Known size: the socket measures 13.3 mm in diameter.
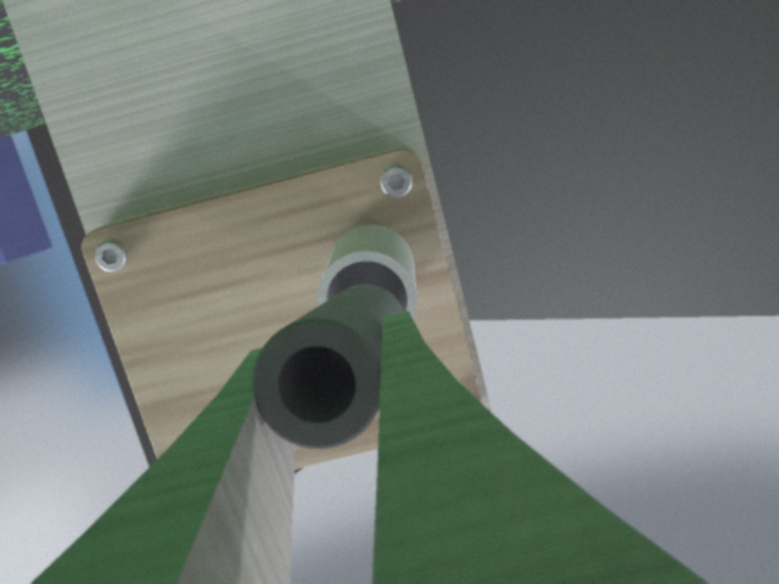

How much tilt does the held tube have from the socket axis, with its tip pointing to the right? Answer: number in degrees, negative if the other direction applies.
4
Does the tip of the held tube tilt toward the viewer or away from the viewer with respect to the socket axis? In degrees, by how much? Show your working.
If it were straight, the held tube would be seen about 17° from end-on
It's seen about 8° from end-on
Its tail end leans 17 - 8 = 9° toward the viewer, so its tip points away from the viewer
Answer: 9° away
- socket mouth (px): (366, 300)
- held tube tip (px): (365, 323)
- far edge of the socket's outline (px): (361, 339)
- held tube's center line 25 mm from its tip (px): (348, 345)
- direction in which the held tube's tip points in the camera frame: [0.06, -0.07, 1.00]
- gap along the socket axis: 12.0 mm
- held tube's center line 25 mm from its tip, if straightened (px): (358, 383)
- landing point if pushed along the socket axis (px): (368, 302)
